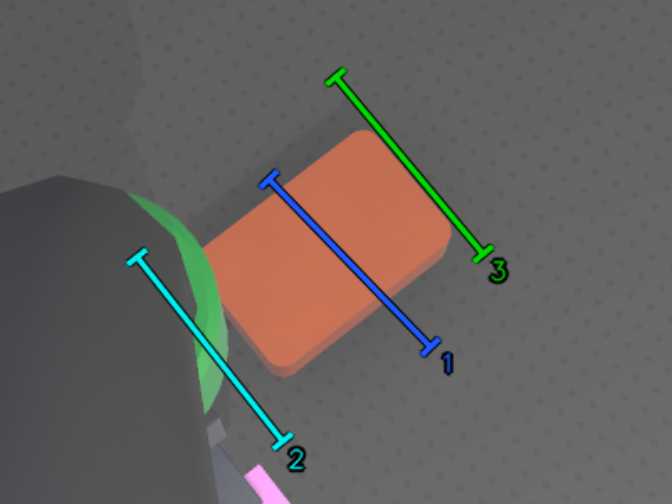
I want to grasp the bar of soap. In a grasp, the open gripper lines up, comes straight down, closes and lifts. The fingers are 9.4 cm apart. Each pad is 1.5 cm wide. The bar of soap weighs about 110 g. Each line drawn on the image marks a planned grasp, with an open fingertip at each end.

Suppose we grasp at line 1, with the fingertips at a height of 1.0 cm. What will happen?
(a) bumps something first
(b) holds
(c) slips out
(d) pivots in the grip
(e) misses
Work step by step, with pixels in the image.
Open fingertips: (268, 179) and (430, 346)
Way in: clear.
The fingers overlap it by 1.7 cm from their tips.
Width at the pads: 5.8 cm
Once gripped, the pads press on it about 5° from head-on.
Weight: about 110 g
Center of mass: (323, 254), 0.6 cm horizontally from the middle of where it's gripped
The pads can hold that.
Answer: b
